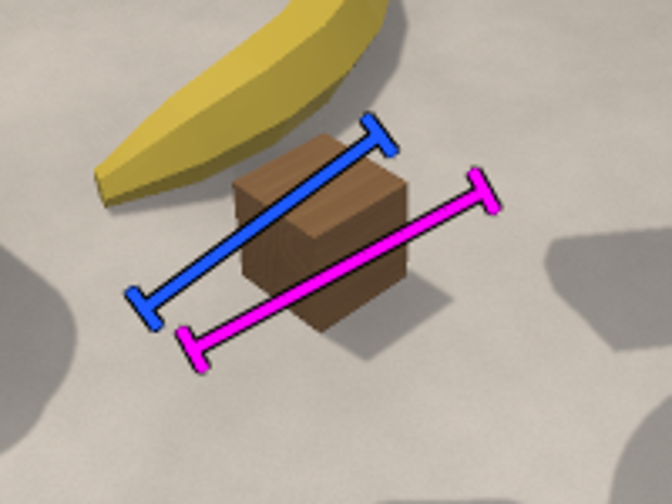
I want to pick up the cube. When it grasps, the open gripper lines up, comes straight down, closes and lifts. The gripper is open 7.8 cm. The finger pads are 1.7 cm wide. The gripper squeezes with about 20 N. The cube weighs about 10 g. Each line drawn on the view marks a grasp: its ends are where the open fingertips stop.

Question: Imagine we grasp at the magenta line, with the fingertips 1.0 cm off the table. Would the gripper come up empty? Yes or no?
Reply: No
